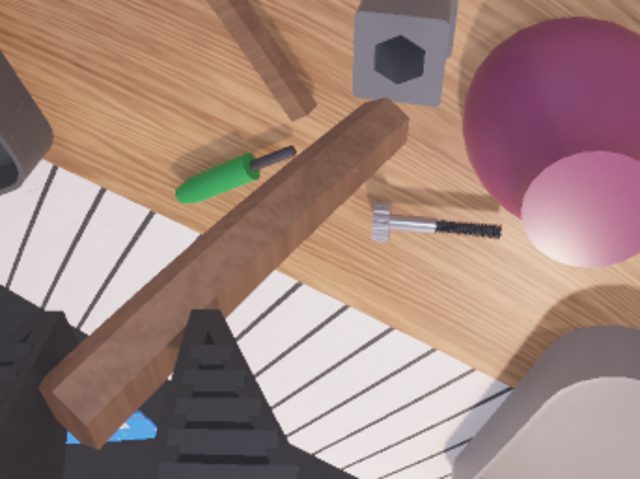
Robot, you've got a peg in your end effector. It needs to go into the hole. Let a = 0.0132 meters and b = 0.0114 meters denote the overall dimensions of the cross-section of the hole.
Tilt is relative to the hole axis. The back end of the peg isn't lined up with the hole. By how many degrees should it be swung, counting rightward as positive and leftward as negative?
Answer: +22°
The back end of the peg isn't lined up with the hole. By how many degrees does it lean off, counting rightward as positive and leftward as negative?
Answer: -22°
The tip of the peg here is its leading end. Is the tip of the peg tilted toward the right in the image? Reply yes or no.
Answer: yes
